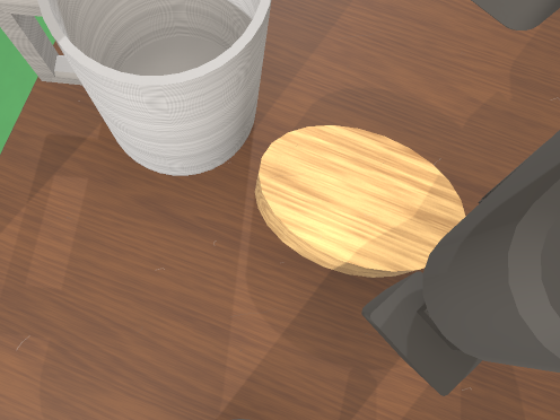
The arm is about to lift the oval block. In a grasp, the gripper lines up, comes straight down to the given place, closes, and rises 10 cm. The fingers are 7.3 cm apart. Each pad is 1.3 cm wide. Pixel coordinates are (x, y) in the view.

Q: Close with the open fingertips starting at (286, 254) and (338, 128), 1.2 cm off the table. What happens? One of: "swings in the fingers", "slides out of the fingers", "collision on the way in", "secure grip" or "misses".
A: secure grip
